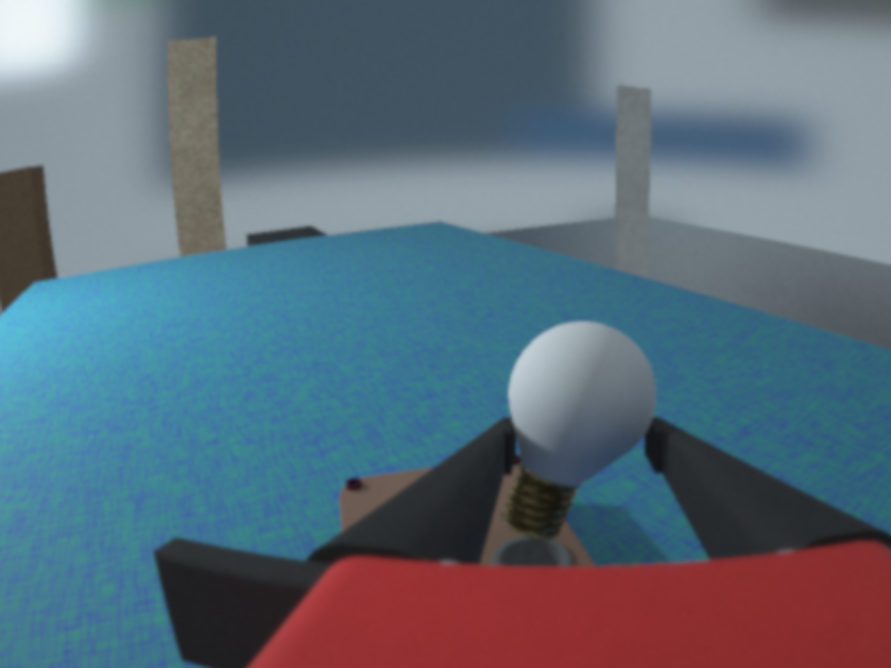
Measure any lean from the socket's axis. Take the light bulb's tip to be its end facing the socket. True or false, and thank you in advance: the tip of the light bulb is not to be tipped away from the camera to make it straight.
False
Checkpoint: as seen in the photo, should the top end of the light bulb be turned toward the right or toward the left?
left
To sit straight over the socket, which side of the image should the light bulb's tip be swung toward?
Right
